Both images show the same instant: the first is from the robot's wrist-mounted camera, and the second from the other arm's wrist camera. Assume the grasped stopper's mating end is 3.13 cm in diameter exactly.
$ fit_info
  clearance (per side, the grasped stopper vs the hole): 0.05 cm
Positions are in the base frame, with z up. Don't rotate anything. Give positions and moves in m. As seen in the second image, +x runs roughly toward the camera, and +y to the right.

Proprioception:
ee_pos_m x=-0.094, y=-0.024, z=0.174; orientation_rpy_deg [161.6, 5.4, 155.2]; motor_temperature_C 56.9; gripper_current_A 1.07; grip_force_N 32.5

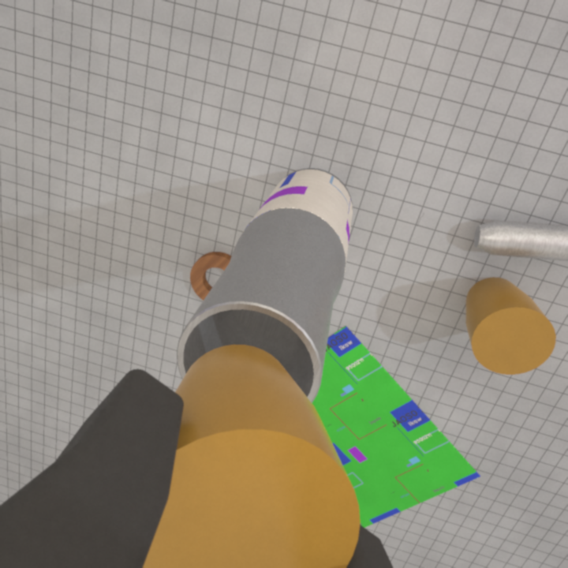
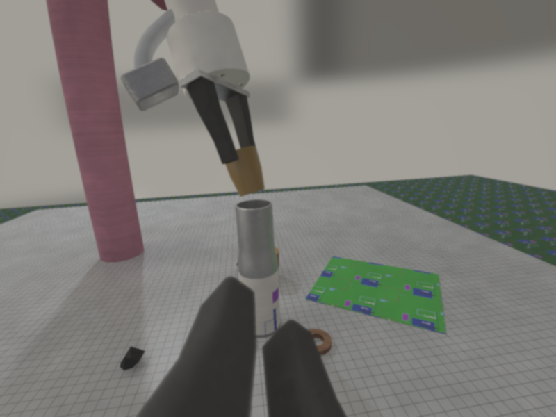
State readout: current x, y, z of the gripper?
x=-0.094, y=-0.024, z=0.174
